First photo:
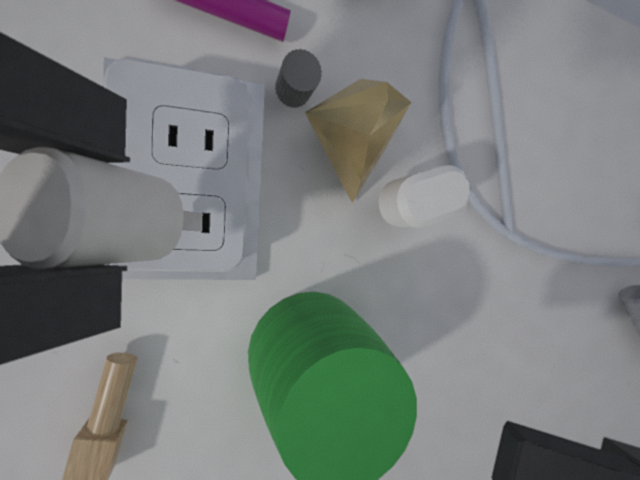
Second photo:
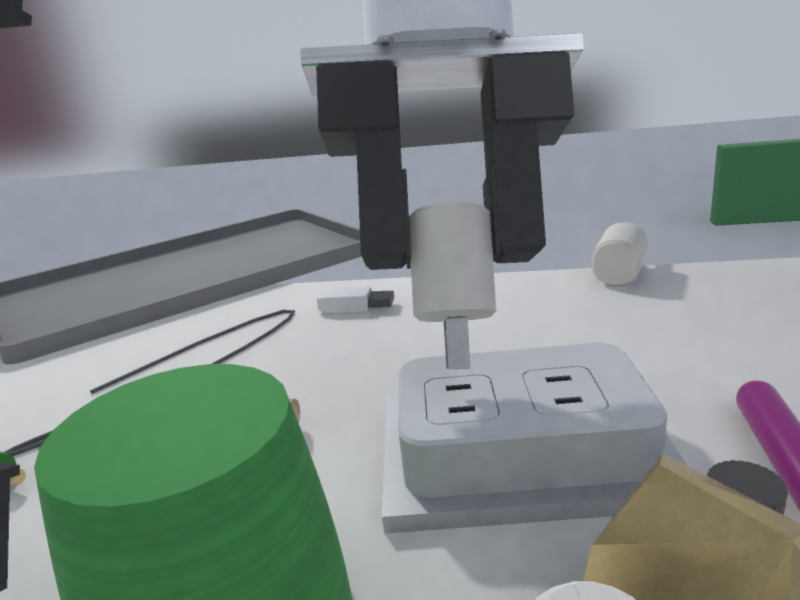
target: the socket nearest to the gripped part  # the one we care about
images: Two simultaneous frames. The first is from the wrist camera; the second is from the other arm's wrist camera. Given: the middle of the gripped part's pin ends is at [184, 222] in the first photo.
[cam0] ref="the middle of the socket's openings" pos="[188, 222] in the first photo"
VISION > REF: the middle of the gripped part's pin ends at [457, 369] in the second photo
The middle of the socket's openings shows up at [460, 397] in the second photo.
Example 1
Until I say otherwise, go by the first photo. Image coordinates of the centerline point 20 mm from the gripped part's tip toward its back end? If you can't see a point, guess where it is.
[140, 217]

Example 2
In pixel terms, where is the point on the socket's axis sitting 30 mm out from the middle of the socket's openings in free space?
[175, 222]

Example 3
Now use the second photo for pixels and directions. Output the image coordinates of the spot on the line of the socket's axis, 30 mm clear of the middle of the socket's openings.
[453, 309]

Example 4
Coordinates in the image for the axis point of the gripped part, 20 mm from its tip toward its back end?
[454, 303]

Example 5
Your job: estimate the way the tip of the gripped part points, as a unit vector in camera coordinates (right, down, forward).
[0.05, 0.99, -0.11]

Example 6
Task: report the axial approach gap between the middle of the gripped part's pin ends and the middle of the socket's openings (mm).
10

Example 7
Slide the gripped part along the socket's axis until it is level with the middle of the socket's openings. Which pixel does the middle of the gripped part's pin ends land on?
[460, 397]

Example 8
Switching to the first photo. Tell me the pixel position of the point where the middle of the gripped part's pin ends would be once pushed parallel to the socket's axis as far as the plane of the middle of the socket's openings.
[188, 222]

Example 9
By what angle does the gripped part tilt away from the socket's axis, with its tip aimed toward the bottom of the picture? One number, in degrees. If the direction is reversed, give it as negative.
+3.7

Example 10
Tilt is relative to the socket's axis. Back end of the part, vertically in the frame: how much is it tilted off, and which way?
3.7°, up

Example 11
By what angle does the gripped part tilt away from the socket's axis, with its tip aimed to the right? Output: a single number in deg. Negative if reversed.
+28.9

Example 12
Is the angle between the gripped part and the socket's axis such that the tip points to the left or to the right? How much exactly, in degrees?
28.9° right
